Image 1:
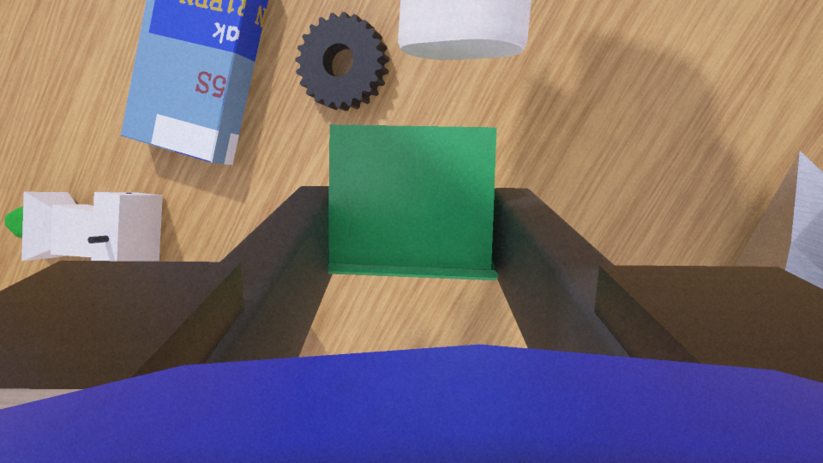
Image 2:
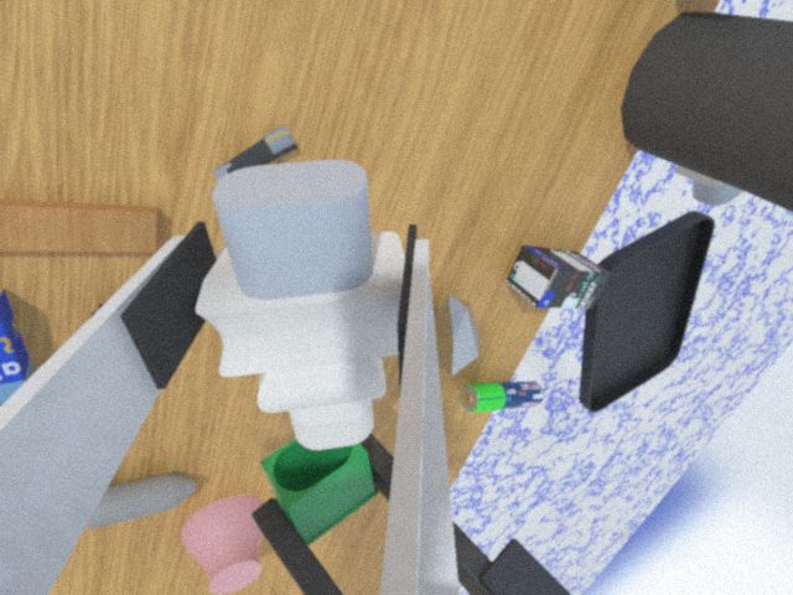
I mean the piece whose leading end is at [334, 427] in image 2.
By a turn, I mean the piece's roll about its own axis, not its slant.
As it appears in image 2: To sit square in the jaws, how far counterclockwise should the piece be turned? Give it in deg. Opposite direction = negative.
-13

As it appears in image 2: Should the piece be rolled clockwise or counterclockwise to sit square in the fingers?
clockwise

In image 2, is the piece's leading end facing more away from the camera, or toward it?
away
